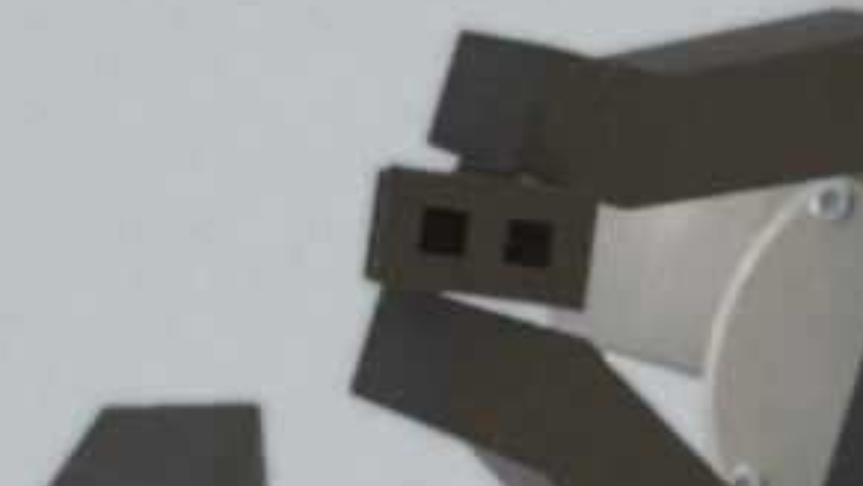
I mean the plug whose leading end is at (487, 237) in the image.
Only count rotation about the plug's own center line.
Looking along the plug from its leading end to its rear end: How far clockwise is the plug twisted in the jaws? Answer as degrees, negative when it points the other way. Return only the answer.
-9

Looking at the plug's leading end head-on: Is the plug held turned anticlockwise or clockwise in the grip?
anticlockwise

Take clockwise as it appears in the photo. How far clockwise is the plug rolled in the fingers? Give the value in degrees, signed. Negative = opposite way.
-9

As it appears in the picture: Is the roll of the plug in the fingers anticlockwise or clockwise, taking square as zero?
anticlockwise
